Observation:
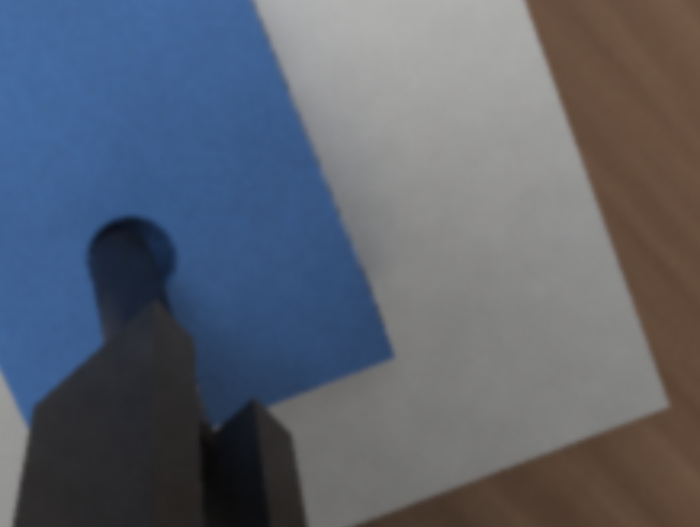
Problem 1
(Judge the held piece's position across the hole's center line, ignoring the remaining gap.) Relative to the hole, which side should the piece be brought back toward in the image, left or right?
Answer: Right
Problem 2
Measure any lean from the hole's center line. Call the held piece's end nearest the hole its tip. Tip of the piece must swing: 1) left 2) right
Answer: 2
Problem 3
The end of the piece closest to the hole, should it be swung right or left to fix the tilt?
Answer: It should be swung right.
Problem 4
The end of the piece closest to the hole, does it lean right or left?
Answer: It leans left.
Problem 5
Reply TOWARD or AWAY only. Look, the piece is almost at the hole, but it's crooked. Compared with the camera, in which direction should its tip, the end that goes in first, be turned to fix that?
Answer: TOWARD
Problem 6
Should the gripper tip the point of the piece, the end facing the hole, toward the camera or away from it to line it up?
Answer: Toward the camera
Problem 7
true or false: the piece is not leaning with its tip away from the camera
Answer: false
